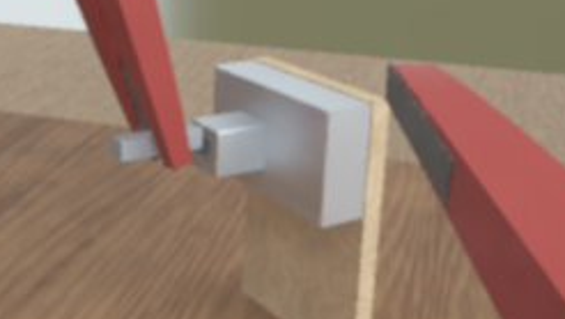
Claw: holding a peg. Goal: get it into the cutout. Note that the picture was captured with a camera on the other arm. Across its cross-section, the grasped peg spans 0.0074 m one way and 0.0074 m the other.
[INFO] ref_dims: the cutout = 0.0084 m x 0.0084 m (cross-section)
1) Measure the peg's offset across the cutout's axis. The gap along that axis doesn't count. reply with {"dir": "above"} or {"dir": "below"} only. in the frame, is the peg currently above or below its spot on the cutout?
{"dir": "above"}

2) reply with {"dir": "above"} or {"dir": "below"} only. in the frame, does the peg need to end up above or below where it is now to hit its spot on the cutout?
{"dir": "below"}
